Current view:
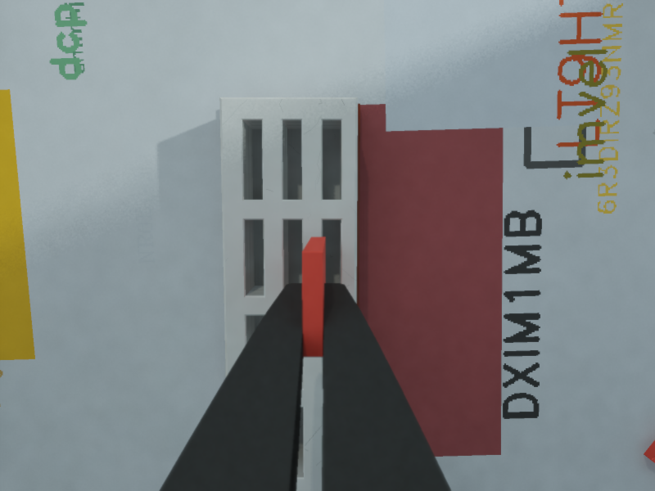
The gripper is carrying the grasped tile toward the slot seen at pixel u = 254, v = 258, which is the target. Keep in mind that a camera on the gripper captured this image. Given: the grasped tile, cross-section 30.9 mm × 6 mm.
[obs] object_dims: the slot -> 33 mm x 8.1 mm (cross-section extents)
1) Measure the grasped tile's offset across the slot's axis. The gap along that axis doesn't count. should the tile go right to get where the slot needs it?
no

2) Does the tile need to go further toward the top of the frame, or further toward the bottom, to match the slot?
Further toward the top

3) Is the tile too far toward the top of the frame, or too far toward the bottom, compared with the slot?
Too far toward the bottom
